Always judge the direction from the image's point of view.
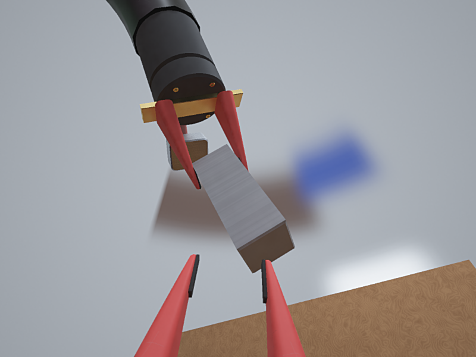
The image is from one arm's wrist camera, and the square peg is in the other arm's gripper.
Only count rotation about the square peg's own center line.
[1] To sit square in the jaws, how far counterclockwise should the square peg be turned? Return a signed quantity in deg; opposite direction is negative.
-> -20
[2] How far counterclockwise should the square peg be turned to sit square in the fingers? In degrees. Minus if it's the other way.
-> -20
